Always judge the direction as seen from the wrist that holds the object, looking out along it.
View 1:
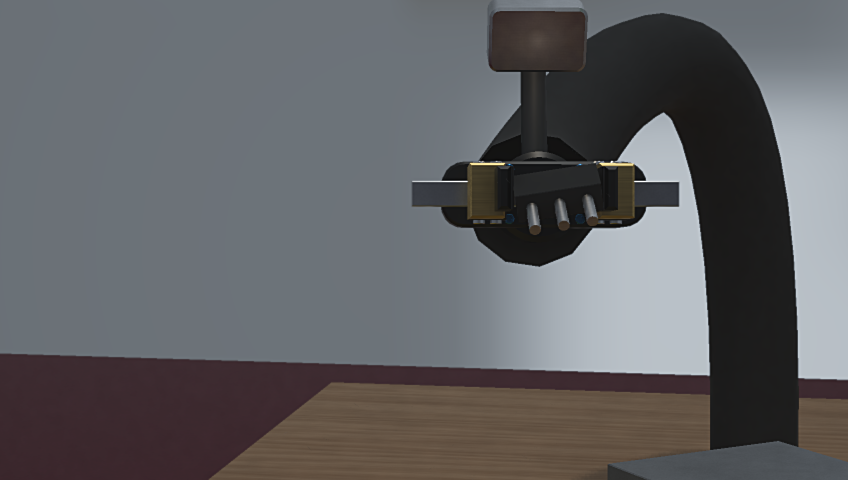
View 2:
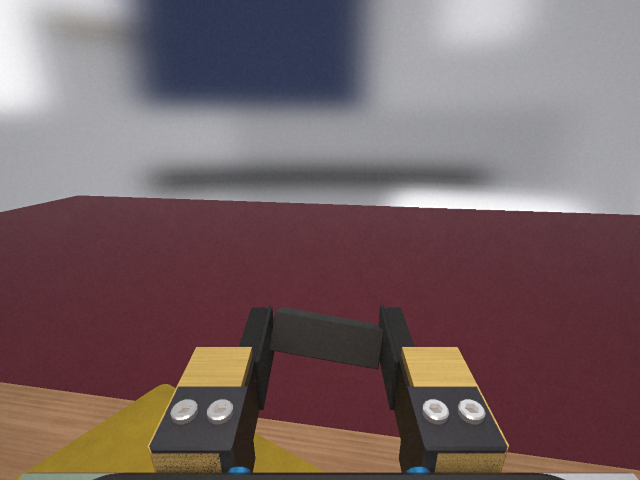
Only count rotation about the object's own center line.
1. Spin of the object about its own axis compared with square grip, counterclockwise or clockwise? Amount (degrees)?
clockwise, 10°

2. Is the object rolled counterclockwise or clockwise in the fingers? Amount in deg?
clockwise, 10°
